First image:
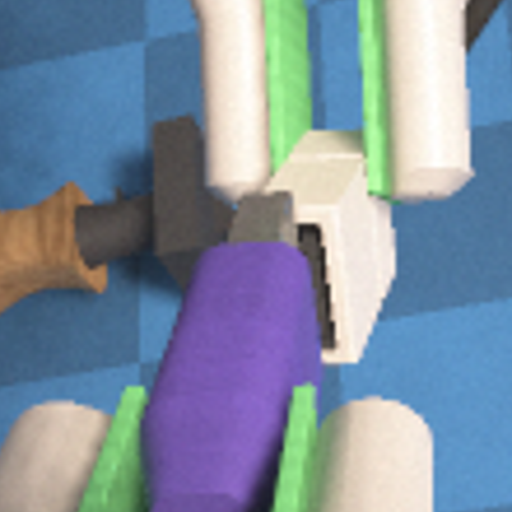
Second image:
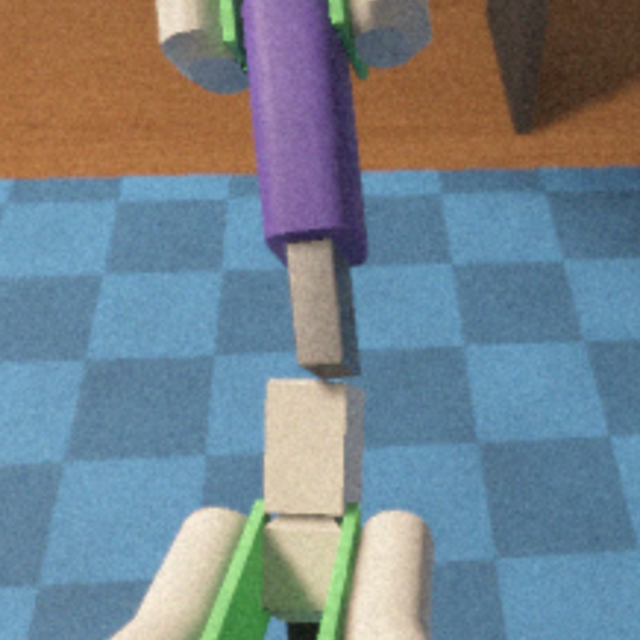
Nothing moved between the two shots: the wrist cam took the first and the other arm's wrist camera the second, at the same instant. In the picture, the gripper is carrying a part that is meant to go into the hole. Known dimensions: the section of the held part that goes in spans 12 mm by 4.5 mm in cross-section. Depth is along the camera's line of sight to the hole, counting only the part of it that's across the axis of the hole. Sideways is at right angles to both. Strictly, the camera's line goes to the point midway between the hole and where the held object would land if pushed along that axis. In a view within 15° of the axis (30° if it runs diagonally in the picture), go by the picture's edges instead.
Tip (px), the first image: (275, 255)
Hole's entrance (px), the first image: (303, 289)
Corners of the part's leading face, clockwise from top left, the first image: (239, 193), (292, 189), (309, 315), (258, 319)
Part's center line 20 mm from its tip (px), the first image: (248, 371)
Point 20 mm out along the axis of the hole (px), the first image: (244, 397)
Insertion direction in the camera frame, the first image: [0.13, -0.40, 0.91]
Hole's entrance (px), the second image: (319, 384)
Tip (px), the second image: (331, 371)
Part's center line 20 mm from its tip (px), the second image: (312, 178)
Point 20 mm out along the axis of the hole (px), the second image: (325, 194)
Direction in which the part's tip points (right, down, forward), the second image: [0.10, 0.99, -0.04]
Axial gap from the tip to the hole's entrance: 0.1 cm
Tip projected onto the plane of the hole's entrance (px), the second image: (331, 382)
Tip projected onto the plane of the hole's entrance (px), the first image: (278, 250)
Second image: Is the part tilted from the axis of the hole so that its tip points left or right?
Right
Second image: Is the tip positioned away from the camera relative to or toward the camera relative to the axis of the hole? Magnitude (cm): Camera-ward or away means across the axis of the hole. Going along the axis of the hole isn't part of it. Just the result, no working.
0.4 cm toward
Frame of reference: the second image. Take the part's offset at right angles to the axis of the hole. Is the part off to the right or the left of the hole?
It's off to the right.
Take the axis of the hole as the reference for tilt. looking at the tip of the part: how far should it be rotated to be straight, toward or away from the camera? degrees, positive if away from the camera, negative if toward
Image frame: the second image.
+4°
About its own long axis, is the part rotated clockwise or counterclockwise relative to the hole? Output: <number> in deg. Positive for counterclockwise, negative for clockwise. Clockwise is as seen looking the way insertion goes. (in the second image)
-1
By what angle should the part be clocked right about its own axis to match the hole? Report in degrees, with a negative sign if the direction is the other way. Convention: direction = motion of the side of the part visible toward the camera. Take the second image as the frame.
1
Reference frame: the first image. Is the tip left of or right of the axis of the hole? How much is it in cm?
0.4 cm left
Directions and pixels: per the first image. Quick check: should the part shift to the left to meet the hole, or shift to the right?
It should shift to the right.
